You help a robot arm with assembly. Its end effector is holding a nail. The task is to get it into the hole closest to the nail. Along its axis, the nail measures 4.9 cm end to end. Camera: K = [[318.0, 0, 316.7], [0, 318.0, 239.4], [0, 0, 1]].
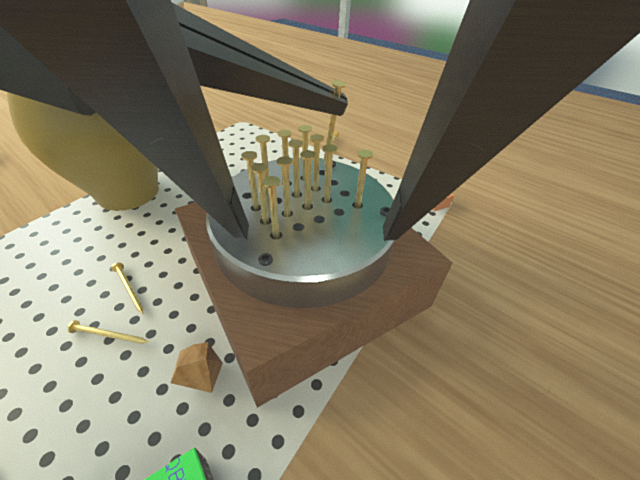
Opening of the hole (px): (322, 172)
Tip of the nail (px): (325, 165)
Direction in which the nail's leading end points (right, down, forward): [-0.13, 0.70, 0.71]
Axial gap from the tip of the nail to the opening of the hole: 6 mm
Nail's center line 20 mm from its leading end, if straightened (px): (326, 135)
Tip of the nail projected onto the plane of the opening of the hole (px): (324, 173)

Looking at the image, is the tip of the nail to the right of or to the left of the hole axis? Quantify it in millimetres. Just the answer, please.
1 mm right

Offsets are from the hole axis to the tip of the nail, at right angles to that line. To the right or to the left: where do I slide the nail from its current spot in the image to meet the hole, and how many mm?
To the left, 1 mm

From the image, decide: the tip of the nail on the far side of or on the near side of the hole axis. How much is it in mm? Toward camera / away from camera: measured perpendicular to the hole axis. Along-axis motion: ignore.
1 mm to the near side
